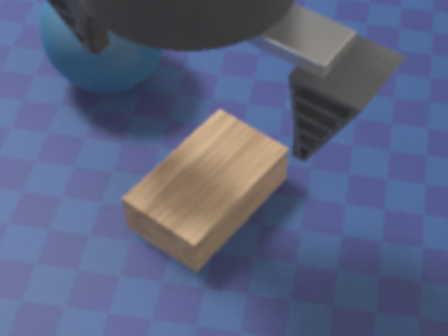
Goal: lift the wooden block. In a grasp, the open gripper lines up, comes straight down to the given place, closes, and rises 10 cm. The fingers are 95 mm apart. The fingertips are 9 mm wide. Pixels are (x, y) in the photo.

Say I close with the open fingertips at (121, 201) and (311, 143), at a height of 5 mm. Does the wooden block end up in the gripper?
No.
